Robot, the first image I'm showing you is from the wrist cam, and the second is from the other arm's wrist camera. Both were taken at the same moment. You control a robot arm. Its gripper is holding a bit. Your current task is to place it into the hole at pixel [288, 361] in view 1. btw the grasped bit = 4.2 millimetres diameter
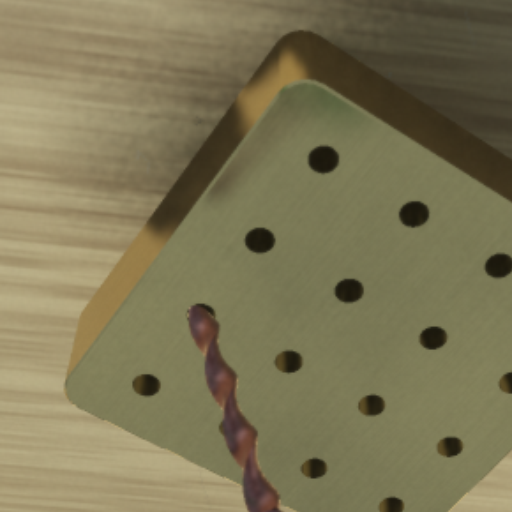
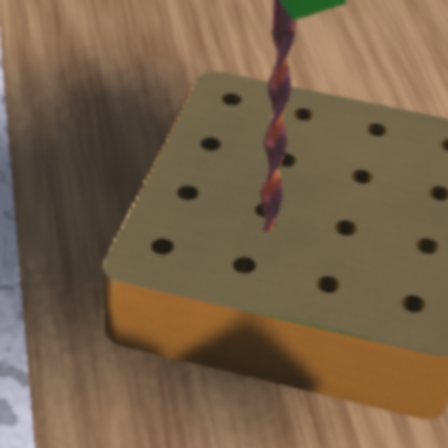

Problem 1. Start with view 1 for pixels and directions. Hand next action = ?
Tilt the bit's tail end 15 degrees left and 5 degrees closer to the camera, pivoting on its leading end. Move the bit 13 mm right and 22 mm farther from the camera. Then push it straight in.
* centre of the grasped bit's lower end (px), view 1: (200, 313)
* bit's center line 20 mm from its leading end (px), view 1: (233, 413)
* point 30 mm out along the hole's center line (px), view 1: (292, 493)
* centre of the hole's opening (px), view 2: (345, 227)
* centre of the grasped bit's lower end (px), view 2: (269, 227)
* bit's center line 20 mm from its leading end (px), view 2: (276, 125)
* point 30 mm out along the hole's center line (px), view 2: (362, 111)
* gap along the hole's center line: 17 mm
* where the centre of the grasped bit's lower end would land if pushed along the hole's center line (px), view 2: (263, 293)
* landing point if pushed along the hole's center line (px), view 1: (205, 246)

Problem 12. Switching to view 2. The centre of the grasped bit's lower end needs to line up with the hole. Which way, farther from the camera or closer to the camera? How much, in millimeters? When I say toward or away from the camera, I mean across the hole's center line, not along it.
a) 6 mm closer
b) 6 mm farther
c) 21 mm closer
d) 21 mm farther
d

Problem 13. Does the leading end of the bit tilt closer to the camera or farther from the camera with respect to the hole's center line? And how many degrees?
16 degrees closer

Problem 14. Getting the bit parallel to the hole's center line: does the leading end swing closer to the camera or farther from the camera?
farther
